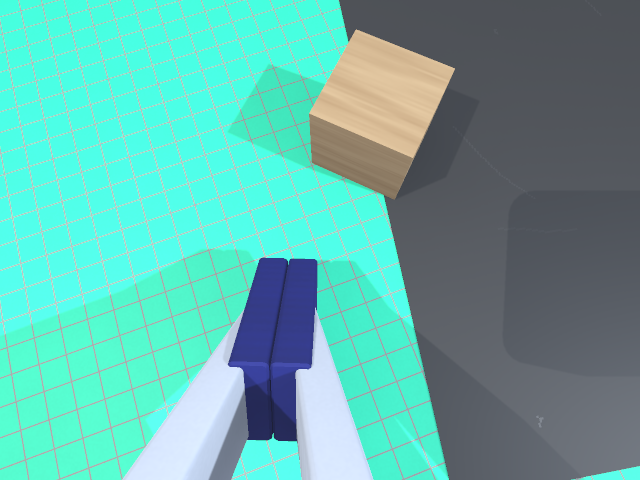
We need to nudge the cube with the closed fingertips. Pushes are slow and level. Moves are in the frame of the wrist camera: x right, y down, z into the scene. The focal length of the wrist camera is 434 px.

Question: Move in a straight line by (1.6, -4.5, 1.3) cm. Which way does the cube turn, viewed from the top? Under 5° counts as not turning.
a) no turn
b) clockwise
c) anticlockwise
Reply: b

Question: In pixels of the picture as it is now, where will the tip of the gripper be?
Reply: (342, 140)

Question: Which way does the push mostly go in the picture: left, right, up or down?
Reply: up

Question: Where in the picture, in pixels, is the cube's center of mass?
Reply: (376, 120)

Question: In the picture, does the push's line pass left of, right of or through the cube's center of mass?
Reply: Left of it
